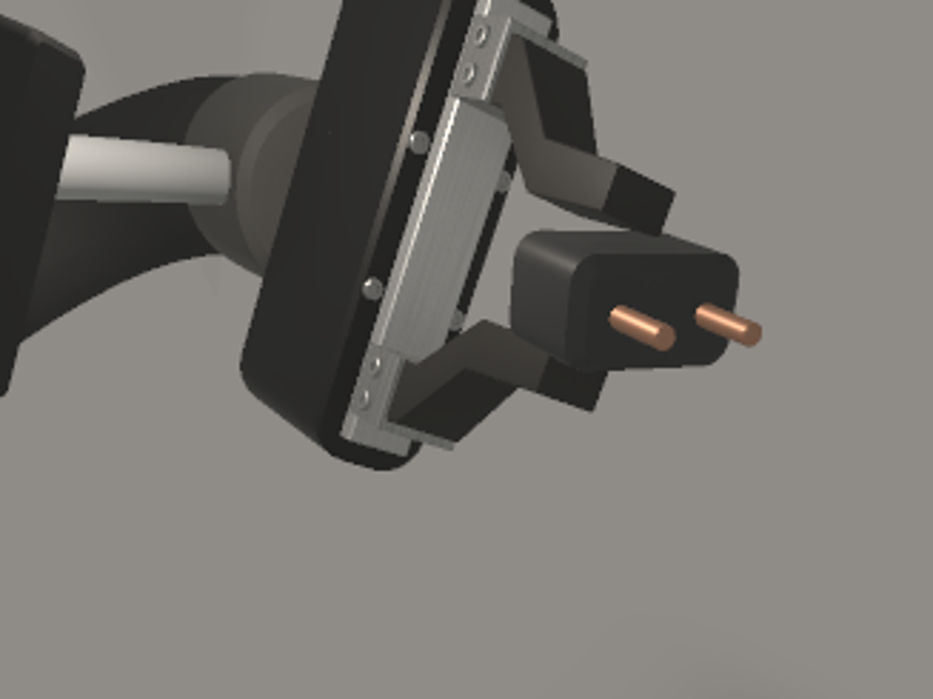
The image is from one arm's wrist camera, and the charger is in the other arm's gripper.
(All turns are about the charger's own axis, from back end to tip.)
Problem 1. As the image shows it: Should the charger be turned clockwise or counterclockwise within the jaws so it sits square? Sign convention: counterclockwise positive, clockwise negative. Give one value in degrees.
-19
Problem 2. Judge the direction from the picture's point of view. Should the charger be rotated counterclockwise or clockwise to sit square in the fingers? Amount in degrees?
Clockwise, 19°
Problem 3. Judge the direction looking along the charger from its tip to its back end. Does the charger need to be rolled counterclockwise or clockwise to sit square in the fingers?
Clockwise
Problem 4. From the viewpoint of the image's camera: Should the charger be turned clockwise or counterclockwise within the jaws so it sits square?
Clockwise
